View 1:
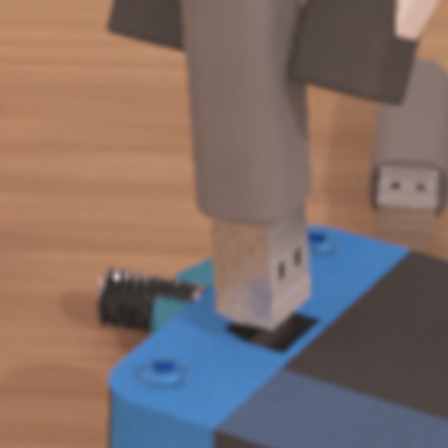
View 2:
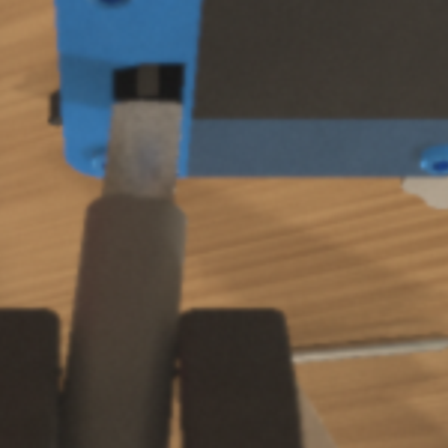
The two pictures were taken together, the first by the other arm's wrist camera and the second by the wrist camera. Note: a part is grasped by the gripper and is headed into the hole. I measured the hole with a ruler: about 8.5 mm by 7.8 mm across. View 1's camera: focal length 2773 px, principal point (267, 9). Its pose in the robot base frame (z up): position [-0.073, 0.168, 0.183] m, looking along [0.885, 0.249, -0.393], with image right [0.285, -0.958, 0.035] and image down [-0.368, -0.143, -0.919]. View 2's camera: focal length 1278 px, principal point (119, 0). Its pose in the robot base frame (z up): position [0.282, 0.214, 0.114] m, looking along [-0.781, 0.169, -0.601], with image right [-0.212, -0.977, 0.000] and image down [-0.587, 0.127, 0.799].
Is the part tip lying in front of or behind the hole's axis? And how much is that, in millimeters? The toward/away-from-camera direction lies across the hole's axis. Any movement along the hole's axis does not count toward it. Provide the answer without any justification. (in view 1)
in front, 2 mm
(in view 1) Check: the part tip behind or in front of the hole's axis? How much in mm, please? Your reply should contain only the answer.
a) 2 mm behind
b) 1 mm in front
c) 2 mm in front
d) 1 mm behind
c
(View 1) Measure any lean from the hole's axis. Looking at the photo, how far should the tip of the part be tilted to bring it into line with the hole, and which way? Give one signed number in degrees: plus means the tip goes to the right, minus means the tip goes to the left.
-5.1°
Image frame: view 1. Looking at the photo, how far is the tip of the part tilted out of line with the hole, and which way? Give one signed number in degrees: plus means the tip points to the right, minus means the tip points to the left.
5.1°
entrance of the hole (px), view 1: (270, 326)
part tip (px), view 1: (261, 308)
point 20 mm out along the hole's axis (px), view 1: (277, 153)
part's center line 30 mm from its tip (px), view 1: (244, 35)
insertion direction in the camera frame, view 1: [-0.03, 0.92, 0.39]
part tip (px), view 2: (147, 119)
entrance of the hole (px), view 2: (148, 85)
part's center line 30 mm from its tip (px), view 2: (118, 395)
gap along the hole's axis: 3 mm
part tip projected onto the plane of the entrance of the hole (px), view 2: (146, 95)
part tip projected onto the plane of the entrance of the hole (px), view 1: (260, 334)
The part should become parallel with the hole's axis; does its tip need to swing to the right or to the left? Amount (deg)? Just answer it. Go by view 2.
left, 5.8°
